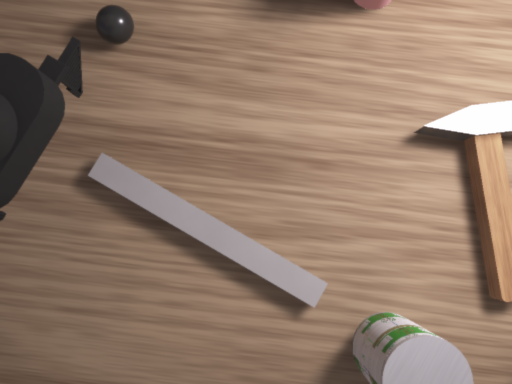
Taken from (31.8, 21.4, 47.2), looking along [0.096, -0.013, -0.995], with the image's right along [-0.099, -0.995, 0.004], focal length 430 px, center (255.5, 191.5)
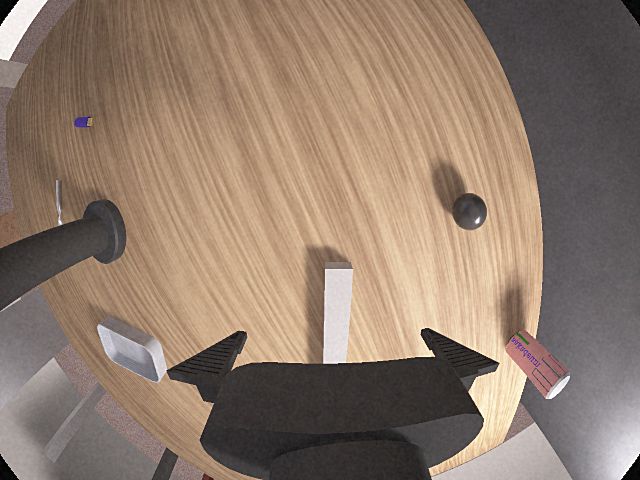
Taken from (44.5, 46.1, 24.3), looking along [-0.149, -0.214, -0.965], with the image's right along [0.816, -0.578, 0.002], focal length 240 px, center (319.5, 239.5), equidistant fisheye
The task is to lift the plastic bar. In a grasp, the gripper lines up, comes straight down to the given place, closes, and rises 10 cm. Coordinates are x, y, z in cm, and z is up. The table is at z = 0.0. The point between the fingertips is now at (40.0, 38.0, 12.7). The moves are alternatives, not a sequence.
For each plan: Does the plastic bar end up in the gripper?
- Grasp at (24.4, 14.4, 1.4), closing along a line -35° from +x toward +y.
No.
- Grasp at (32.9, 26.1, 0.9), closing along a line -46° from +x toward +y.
Yes.
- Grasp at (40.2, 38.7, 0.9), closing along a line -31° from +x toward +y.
No.
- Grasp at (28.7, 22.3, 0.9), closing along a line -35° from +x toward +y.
Yes.
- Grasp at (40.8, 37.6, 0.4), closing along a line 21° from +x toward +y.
No.
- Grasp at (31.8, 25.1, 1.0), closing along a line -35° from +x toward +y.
Yes.
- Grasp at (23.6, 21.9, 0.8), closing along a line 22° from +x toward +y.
No.
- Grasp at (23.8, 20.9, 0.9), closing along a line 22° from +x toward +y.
No.
